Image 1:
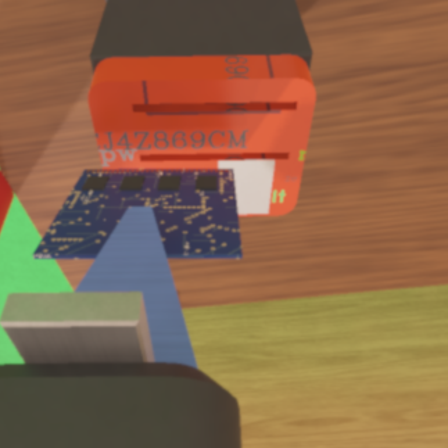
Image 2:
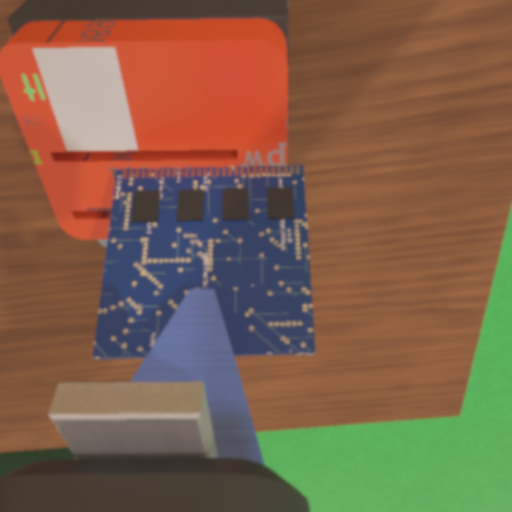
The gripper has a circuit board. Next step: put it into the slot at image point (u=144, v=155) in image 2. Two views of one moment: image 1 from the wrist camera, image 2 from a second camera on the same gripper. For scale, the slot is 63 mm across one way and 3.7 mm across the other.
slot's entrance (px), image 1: [214, 156]
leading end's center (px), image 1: [159, 170]
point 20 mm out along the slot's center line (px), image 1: [215, 188]
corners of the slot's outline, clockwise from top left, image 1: [139, 154], [289, 152], [288, 159], [140, 161]
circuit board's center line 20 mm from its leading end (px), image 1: [153, 190]
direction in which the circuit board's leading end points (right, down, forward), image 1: [0.01, -0.54, 0.84]
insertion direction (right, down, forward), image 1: [-0.01, -0.76, 0.65]
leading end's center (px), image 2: [210, 168]
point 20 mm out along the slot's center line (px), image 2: [134, 188]
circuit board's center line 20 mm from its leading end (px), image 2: [208, 218]
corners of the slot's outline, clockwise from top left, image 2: [50, 151], [237, 149], [238, 159], [53, 162]
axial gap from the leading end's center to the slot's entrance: 8.4 mm
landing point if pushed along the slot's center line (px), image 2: [212, 155]
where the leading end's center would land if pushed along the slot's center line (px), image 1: [160, 157]
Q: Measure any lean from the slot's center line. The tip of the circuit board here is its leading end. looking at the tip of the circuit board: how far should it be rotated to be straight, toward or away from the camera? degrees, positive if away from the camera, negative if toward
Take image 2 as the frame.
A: +16°
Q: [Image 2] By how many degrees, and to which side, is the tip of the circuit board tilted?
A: 7° to the left
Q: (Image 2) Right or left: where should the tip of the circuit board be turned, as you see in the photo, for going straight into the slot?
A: right
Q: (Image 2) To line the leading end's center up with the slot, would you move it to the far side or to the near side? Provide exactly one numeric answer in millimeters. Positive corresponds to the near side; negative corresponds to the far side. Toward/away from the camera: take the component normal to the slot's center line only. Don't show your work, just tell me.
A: -7.8
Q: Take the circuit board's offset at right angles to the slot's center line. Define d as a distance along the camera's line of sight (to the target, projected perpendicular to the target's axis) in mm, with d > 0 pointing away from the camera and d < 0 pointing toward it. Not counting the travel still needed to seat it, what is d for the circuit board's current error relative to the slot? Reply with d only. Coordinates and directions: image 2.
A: -7.8
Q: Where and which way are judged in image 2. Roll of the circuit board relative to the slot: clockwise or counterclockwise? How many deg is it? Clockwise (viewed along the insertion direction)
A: 0°
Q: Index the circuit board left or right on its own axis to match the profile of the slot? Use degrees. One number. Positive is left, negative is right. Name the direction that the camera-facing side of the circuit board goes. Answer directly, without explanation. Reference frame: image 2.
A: 0
